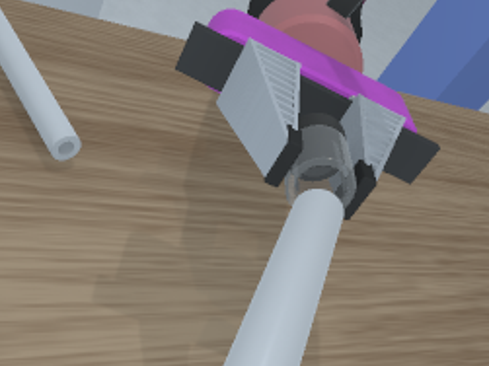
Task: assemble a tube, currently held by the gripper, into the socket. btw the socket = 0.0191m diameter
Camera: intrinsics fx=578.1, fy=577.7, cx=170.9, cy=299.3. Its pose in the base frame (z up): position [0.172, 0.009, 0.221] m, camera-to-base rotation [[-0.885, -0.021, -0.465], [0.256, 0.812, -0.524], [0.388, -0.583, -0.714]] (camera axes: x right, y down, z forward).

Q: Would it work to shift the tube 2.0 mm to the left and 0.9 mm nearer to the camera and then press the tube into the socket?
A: No. That move goes the wrong way. Swing the tube's back end 13° to the right and 5° further from the camera, pivoting on its tip. Shift the tube 2.0 mm to the right and 0.9 mm nearer to the camera. Then slide it straight in.
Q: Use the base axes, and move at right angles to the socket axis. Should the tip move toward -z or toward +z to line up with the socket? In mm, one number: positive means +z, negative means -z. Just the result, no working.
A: 2.0
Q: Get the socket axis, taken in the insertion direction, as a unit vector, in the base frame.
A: [-0.44, -0.89, -0.10]
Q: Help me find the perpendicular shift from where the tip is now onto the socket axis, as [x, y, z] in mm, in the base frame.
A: [-0.9, 0.2, 2.0]
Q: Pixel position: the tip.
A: [317, 211]
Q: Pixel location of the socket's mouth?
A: [320, 189]
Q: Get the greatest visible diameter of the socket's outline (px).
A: 52 px
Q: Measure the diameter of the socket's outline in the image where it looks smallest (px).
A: 43 px
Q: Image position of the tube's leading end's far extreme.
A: [320, 233]
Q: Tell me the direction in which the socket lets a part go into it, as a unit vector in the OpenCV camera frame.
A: [0.12, -0.65, 0.75]
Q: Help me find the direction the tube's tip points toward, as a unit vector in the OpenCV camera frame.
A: [0.36, -0.60, 0.72]
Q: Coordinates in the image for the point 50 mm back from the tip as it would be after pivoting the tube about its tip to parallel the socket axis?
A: [329, 301]
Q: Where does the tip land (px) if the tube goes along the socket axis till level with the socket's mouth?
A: [315, 192]
